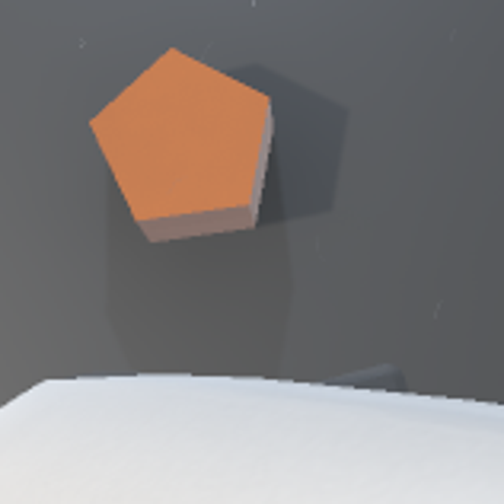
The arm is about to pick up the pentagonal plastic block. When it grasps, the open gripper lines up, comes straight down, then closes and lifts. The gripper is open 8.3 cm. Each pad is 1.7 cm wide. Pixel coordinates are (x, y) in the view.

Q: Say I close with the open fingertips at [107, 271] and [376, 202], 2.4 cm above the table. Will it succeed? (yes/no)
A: no
